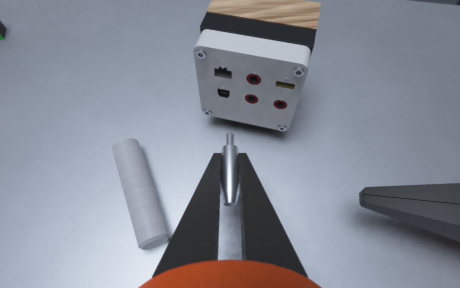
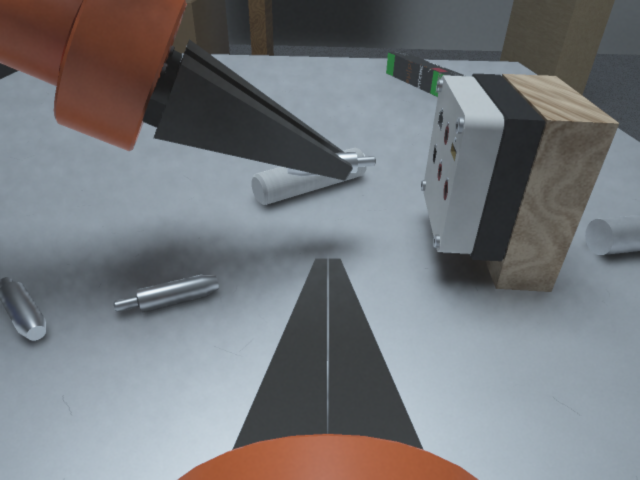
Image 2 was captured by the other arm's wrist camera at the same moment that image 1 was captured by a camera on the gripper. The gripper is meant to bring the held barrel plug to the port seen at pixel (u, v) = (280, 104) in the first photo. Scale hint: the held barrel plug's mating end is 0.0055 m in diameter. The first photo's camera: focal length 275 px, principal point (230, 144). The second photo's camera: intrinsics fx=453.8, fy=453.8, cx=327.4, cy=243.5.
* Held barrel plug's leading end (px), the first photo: (229, 134)
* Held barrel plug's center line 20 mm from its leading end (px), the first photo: (229, 161)
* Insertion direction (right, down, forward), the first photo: [0.25, -0.83, 0.49]
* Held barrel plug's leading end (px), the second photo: (375, 160)
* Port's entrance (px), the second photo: (445, 190)
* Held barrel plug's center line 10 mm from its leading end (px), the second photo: (357, 162)
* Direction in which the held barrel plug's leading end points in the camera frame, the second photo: [0.98, -0.10, 0.16]
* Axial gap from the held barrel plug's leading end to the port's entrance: 34.1 mm
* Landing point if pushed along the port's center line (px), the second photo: (438, 164)
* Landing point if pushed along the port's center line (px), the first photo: (241, 96)
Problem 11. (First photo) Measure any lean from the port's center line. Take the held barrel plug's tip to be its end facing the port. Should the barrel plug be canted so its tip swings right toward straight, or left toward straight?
Right
